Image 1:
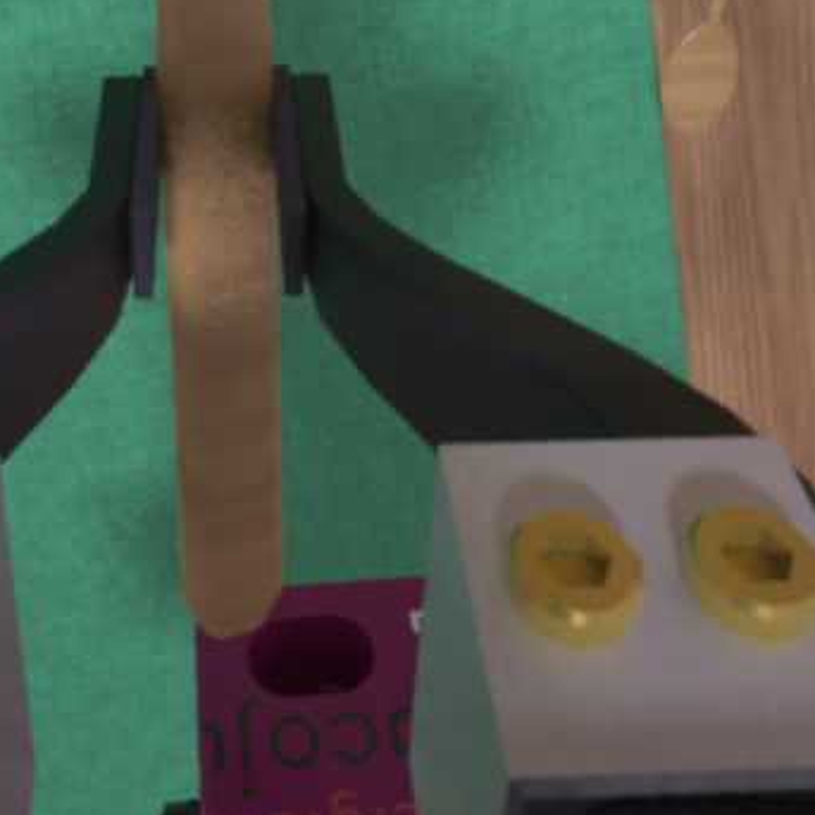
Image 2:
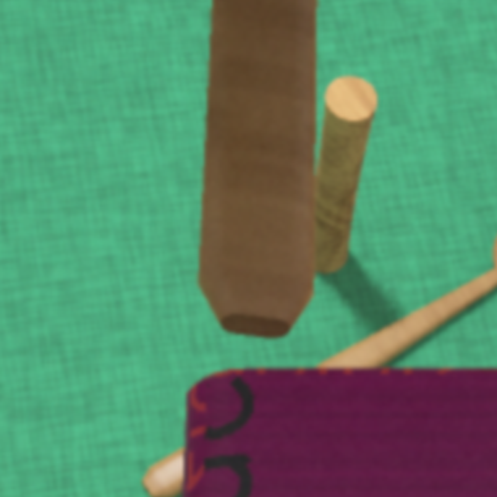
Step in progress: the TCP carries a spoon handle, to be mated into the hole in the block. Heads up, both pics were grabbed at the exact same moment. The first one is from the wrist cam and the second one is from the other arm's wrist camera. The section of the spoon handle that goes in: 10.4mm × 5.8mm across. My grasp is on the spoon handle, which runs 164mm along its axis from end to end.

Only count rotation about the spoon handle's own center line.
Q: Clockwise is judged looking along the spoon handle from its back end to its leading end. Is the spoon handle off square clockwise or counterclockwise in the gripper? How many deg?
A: Counterclockwise, 18°

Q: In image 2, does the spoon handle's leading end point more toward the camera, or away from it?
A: Toward
